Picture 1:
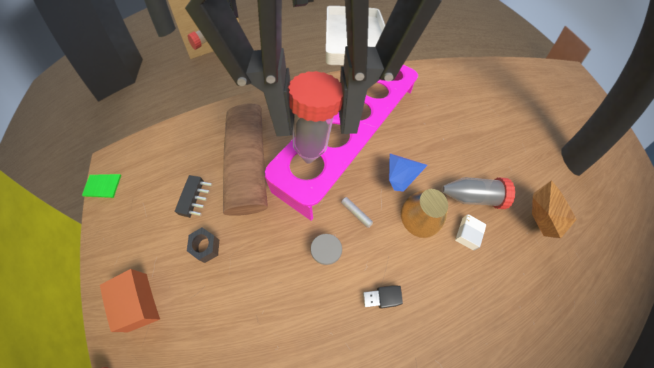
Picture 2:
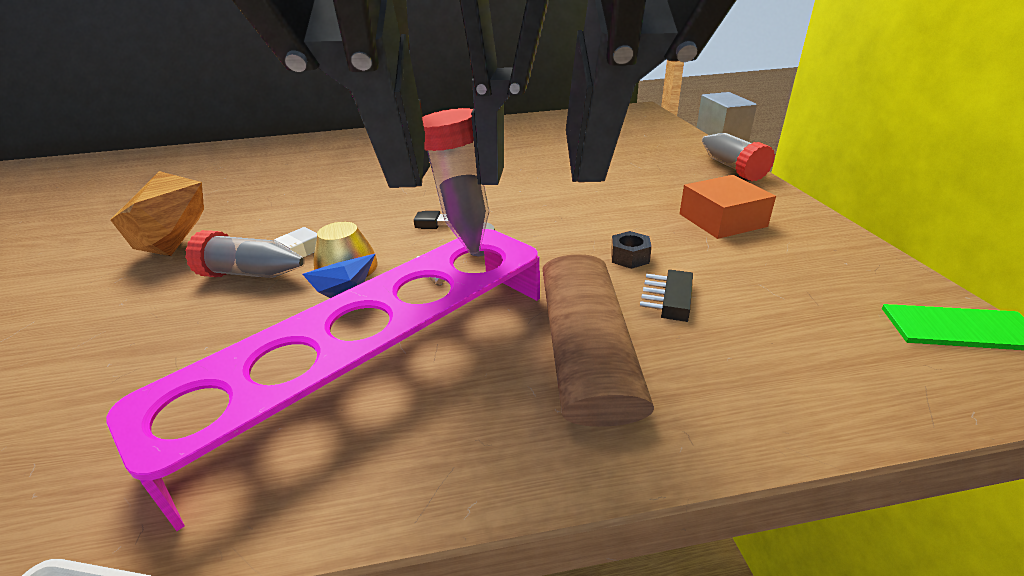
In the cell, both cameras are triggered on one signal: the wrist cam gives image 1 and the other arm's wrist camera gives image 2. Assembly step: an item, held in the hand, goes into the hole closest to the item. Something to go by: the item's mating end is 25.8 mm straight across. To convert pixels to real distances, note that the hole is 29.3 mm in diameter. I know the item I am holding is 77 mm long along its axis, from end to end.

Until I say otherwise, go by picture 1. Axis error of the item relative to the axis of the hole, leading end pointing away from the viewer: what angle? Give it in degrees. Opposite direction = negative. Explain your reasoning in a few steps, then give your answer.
Leading end at x=308, y=160
50 mm back along its center line: x=312, y=119
If it were straight, that would be at x=304, y=118
The difference has a component of 1.0 px toward the viewer
At about 1.11 px/mm, that's 1.0 / 1.11 = 0.9 mm
Its rear end leans asin(0.9 / 50) = 1° that way, so its leading end points away from the viewer
So: +1
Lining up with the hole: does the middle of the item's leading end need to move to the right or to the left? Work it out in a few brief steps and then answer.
Leading end at x=308, y=160, hole at x=306, y=163
Gap along the axis ≈ 4.3 mm
Pushed straight in, it lands at x=308, y=163
Its miss has a component of 1.8 px to the right
Scale that way ≈ 1.21 px/mm
Offset = 1.8 / 1.21 = 1.5 mm
So: Left
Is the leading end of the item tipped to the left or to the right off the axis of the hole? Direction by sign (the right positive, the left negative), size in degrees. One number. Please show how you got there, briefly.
Leading end at x=308, y=160
50 mm back along its center line: x=312, y=119
If it were straight, that would be at x=304, y=118
The difference has a component of 8.3 px to the right
At about 1.53 px/mm, that's 8.3 / 1.53 = 5.4 mm
Its rear end leans asin(5.4 / 50) = 6° that way, so its leading end points to the left
So: -6
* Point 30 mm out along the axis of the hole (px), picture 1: x=304, y=141
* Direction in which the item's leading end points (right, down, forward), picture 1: [-0.11, 0.45, 0.88]
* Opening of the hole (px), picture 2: x=477, y=257
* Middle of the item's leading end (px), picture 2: x=474, y=251
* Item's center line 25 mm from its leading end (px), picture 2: x=466, y=212
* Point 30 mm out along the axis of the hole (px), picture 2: x=473, y=211
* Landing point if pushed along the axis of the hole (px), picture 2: x=475, y=257
